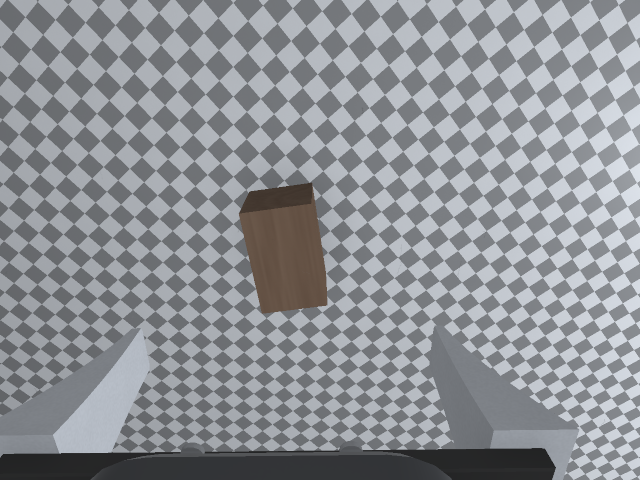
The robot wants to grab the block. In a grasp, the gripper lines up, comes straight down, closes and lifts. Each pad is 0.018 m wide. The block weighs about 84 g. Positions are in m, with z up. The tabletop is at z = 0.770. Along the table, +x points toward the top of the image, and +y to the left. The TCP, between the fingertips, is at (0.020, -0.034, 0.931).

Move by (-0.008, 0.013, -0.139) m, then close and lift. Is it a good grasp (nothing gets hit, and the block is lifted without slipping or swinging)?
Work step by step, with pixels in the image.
Open fingertips: (206, 224) and (358, 223)
Their height above the table: 0.022 m
Way in: clear.
The fingers overlap it by 0.023 m from their tips.
Width at the pads: 0.046 m
Once gripped, the pads press on it about 5° from head-on.
Weight: about 84 g
Center of mass: (287, 246), 0.017 m horizontally from the middle of where it's gripped
The pads can hold that.
Answer: Yes

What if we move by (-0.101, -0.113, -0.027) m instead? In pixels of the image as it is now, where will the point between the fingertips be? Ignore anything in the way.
(520, 473)

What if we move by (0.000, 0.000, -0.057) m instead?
(296, 270)

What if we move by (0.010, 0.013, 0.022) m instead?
(240, 366)

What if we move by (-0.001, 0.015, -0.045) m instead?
(260, 286)

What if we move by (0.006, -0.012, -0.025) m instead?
(323, 295)

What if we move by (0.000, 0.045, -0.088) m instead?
(216, 244)

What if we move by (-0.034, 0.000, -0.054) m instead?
(297, 333)

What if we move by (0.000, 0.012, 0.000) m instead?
(255, 346)
